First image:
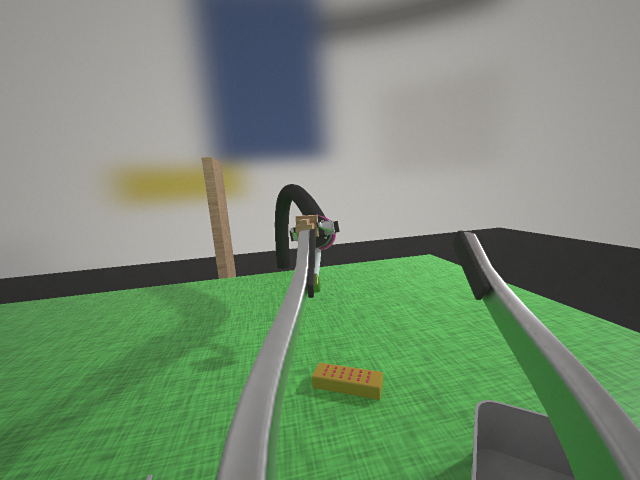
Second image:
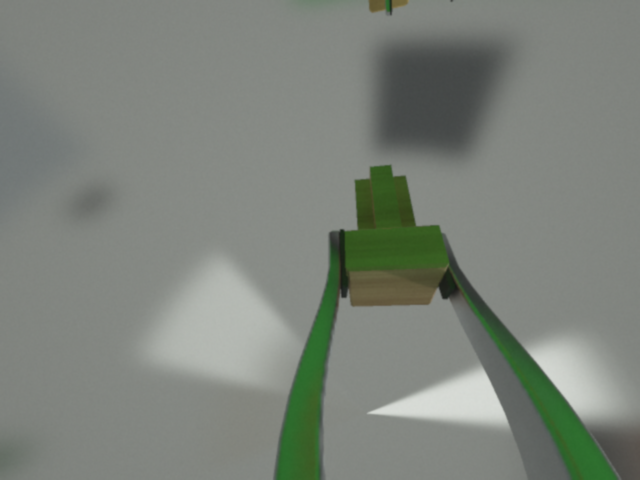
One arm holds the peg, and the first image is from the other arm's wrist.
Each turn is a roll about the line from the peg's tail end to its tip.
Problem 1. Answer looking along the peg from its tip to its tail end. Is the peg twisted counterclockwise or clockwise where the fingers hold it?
Clockwise
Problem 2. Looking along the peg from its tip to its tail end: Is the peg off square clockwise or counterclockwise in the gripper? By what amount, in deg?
8 degrees clockwise
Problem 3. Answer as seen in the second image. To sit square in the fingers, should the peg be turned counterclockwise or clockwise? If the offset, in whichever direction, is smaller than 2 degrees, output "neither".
Clockwise
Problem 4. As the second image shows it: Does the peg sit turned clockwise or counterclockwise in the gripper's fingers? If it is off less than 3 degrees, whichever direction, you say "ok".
Counterclockwise
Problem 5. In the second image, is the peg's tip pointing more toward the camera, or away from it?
Away
